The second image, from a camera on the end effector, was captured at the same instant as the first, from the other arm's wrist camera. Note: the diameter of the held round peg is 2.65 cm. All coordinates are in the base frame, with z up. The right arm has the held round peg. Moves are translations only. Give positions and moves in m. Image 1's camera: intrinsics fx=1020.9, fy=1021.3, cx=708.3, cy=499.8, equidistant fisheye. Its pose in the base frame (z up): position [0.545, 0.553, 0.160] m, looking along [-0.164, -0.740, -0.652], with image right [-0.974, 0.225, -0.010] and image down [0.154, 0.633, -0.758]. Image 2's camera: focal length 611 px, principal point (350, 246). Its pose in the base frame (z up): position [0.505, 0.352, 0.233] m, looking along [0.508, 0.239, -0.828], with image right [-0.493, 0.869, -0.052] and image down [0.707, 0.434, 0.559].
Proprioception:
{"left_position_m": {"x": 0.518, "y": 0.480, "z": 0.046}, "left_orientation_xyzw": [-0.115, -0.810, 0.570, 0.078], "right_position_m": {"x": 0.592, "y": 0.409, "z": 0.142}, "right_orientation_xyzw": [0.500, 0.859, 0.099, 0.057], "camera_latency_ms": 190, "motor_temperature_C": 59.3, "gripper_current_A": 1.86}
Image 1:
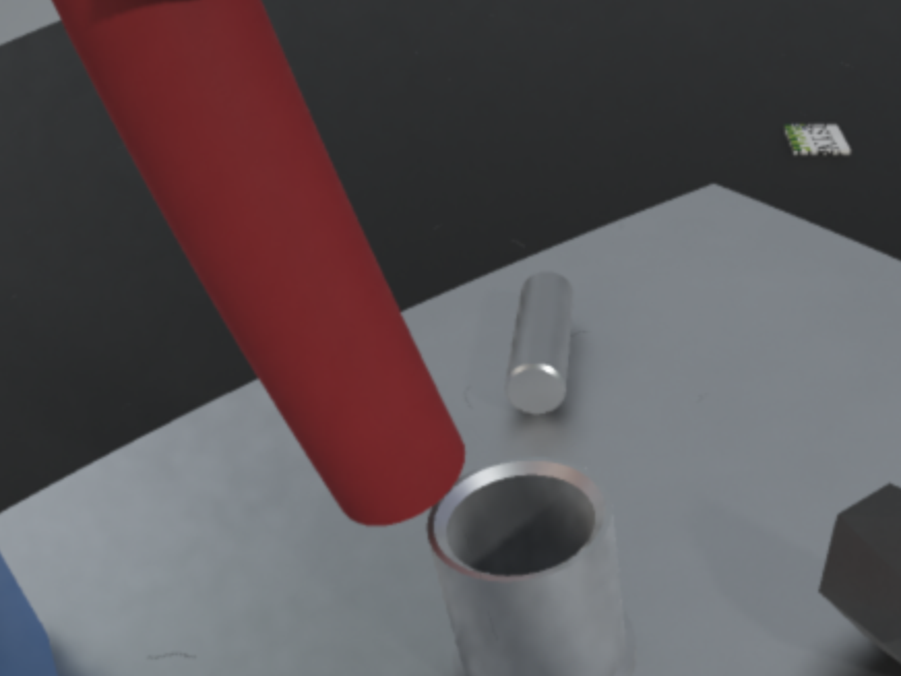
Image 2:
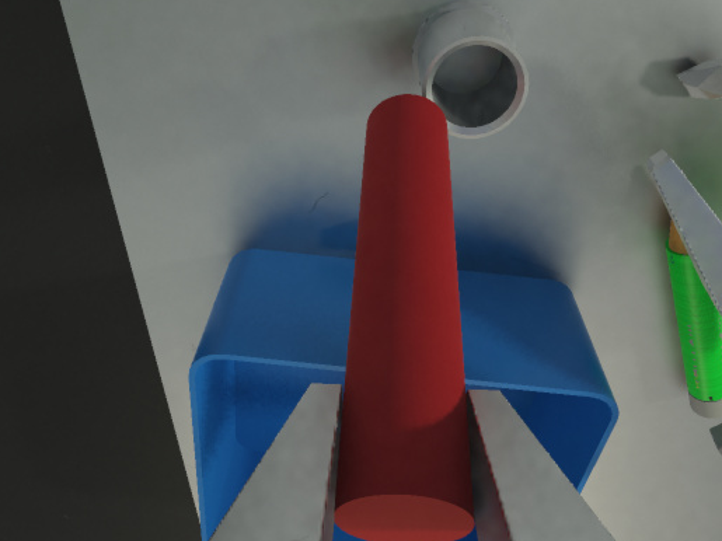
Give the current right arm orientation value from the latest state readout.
[0.500, 0.859, 0.099, 0.057]

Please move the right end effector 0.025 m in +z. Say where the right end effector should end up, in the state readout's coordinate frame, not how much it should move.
{"x": 0.592, "y": 0.409, "z": 0.167}

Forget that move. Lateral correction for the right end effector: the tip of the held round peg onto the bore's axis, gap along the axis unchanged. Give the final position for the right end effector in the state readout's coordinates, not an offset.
{"x": 0.571, "y": 0.422, "z": 0.142}
